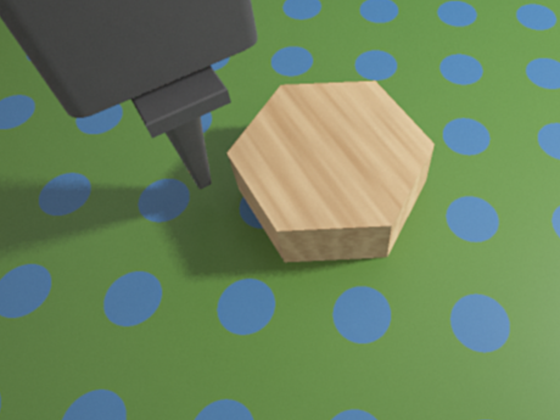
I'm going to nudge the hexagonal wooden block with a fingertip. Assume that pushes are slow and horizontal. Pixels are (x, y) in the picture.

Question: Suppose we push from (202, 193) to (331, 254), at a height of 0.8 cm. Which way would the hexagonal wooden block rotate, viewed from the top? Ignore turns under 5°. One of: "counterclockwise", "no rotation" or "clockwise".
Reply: counterclockwise
